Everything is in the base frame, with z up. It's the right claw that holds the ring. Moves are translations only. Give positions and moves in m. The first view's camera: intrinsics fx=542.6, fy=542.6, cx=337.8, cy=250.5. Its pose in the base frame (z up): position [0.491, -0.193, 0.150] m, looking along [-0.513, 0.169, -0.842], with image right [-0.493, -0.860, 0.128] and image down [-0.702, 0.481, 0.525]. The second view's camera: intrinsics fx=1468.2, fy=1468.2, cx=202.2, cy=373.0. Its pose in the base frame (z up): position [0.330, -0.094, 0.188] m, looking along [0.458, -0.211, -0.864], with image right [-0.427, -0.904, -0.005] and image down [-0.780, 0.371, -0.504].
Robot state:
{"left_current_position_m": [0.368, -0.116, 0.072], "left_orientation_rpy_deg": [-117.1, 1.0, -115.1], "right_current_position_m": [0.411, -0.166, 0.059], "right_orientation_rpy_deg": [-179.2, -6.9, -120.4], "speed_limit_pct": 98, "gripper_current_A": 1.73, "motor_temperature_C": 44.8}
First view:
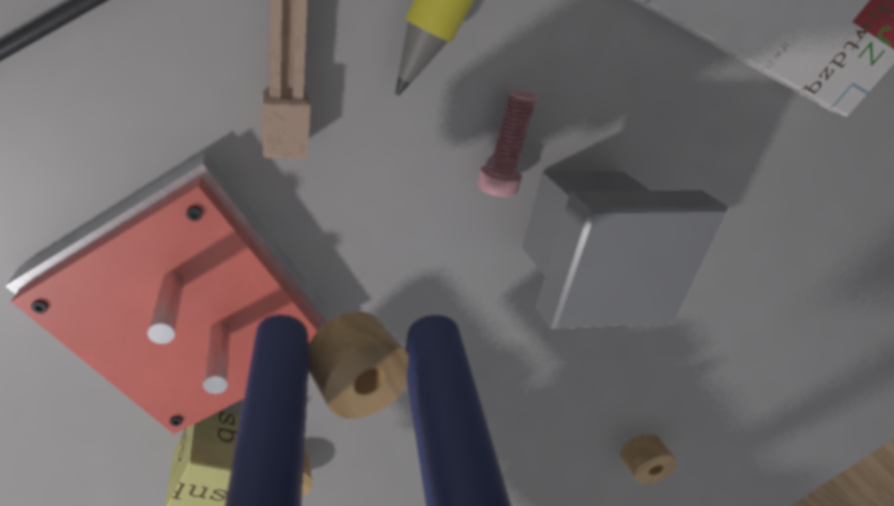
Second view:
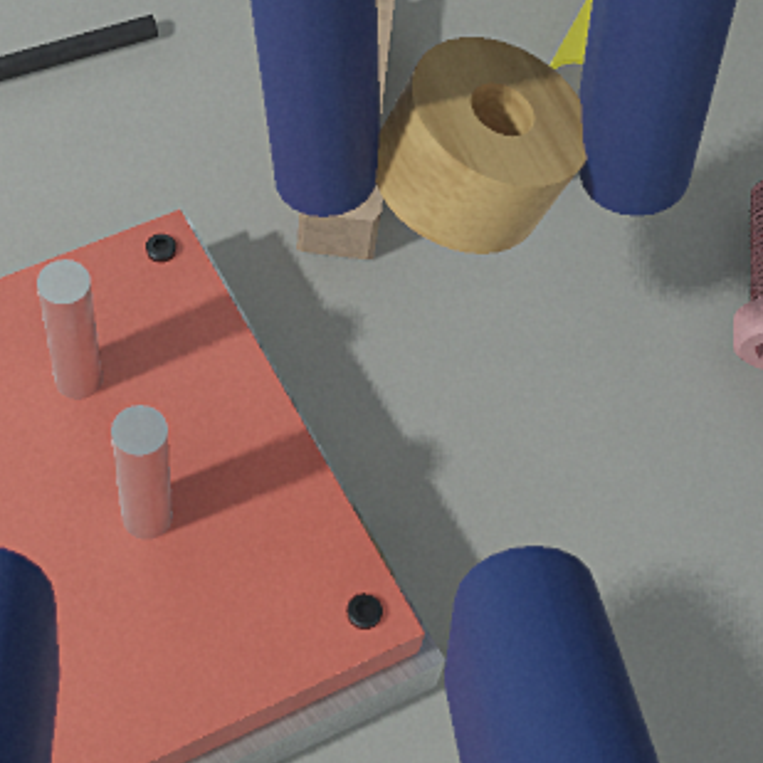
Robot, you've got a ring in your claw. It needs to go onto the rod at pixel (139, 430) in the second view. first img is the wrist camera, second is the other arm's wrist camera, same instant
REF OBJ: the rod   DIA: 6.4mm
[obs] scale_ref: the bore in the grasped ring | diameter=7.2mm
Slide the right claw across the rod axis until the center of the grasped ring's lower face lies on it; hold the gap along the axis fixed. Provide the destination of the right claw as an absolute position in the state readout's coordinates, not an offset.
[0.406, -0.124, 0.059]
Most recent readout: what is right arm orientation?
[-179.2, -6.9, -120.4]
